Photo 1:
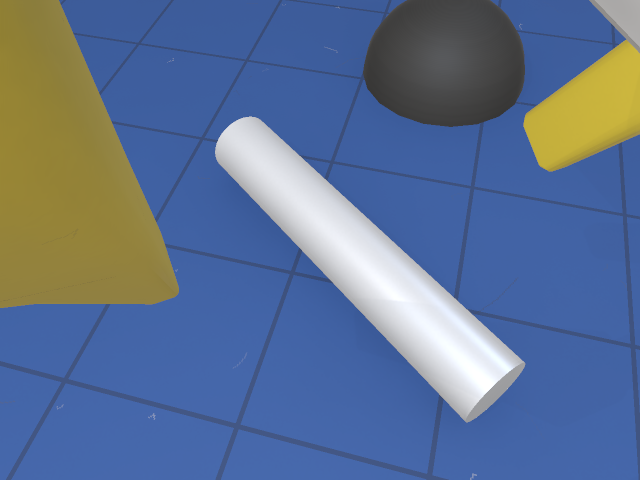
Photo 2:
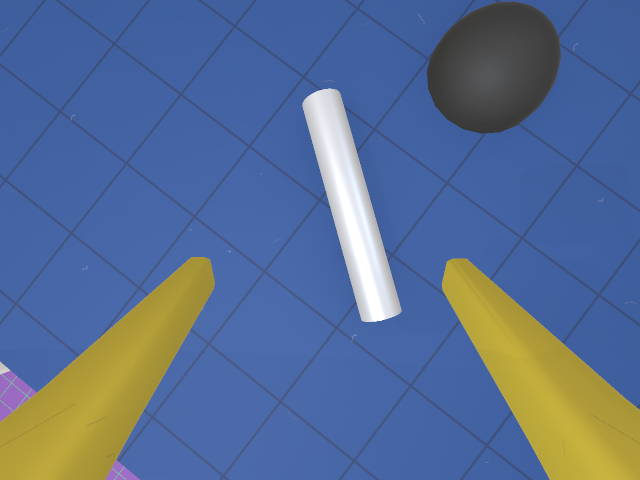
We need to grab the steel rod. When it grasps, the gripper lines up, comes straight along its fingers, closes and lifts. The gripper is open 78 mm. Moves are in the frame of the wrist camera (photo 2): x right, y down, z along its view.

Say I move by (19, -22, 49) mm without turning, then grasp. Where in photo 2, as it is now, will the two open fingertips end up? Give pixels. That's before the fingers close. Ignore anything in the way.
(284, 217) and (439, 218)

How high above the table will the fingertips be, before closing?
25 mm

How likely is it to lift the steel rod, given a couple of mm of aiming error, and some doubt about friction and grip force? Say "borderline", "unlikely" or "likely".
unlikely
